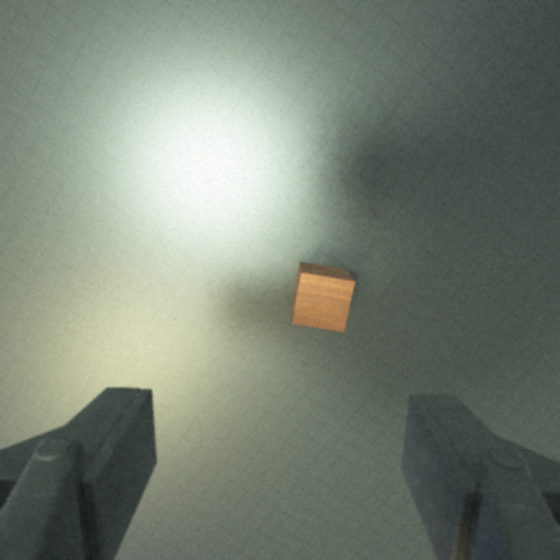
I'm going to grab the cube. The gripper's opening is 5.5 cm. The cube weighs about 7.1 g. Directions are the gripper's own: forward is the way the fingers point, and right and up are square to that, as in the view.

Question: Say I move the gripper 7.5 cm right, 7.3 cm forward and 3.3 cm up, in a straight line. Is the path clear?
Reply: Yes.

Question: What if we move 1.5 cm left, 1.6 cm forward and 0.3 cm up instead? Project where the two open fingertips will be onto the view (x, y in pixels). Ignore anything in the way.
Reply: (117, 378) and (329, 382)

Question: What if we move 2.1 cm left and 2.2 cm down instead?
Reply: (71, 507) and (304, 513)

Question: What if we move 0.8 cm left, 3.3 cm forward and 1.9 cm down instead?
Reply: (167, 415) and (343, 419)

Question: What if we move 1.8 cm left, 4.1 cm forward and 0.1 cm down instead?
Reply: (138, 349) and (310, 352)

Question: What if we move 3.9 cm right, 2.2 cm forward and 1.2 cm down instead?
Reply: (320, 420) and (517, 424)

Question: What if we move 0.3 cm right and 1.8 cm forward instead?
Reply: (186, 385) and (394, 390)

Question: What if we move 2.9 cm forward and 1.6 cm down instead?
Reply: (188, 414) and (371, 418)

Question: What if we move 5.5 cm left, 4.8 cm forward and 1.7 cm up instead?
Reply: (28, 289) and (196, 293)
